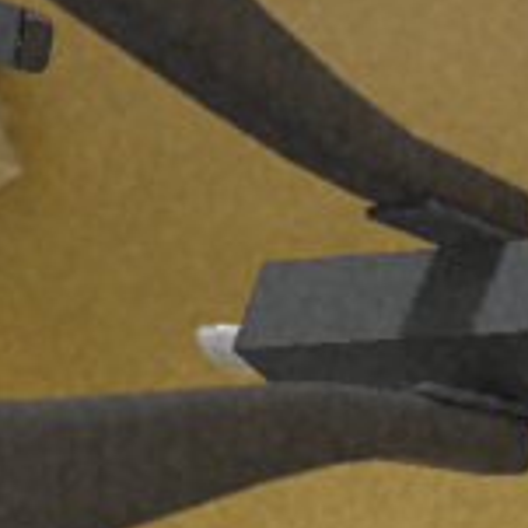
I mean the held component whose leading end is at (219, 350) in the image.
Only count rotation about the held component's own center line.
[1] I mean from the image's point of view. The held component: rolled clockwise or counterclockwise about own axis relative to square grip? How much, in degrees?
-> 25° clockwise
